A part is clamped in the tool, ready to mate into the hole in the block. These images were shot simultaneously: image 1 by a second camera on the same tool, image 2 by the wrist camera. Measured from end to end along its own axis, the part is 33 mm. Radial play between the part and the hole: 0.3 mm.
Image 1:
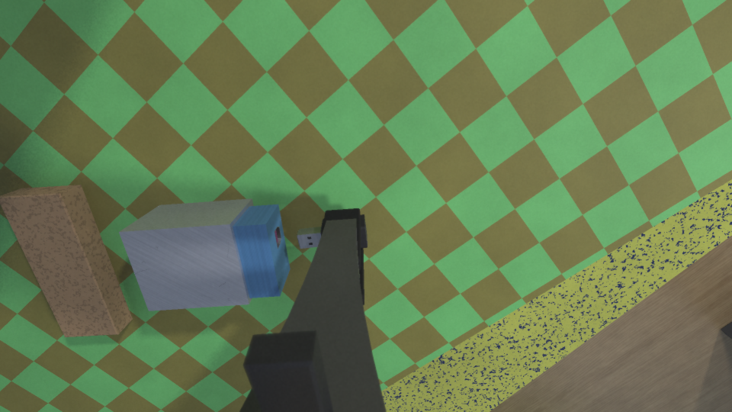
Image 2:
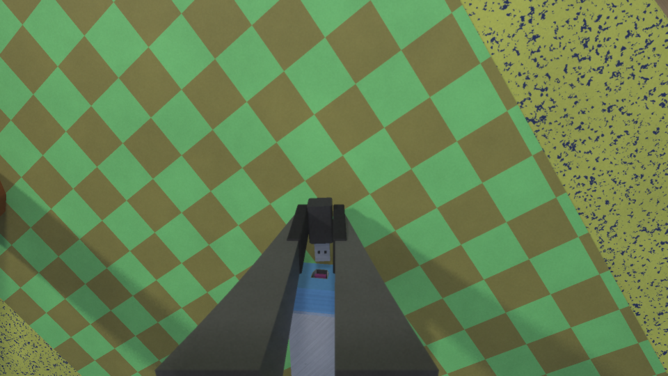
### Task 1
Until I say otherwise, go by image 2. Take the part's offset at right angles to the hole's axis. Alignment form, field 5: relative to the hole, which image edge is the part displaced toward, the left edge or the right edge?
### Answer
Right edge

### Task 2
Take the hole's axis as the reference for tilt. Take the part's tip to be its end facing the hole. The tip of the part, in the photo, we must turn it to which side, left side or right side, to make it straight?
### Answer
left

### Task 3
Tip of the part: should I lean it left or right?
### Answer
Left.

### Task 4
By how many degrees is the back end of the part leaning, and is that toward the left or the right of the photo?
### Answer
2°, toward the left.
